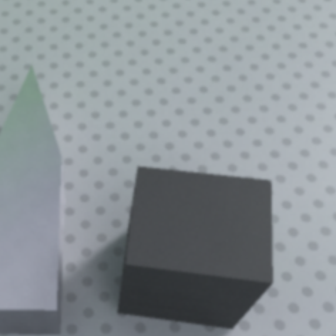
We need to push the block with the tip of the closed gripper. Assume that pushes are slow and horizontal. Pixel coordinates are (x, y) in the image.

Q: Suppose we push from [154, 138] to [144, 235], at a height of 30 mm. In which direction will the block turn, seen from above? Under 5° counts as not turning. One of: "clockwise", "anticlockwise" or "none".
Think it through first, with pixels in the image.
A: In the image, it goes mostly down.
The center of mass is at [187, 252]. Projected to the push's height, it's at [191, 244].
The push's line passes left of the center of mass.
Pushing down, left of the center of mass, turns it counterclockwise.
Answer: anticlockwise
